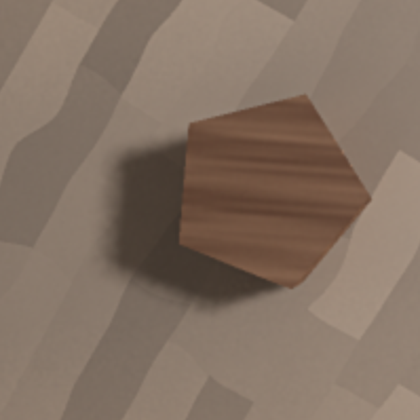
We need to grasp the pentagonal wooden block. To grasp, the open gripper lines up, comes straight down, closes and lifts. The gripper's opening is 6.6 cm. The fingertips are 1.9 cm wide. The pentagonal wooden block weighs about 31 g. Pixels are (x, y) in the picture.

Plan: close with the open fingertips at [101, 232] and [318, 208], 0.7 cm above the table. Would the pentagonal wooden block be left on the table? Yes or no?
Yes
